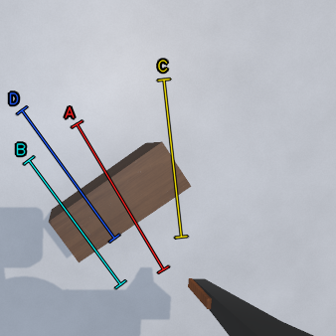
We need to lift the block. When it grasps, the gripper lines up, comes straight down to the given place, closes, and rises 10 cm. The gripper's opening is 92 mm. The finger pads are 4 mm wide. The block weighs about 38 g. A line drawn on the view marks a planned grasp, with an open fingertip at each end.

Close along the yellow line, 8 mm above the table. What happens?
A finger catches its edge, and pushes it aside.
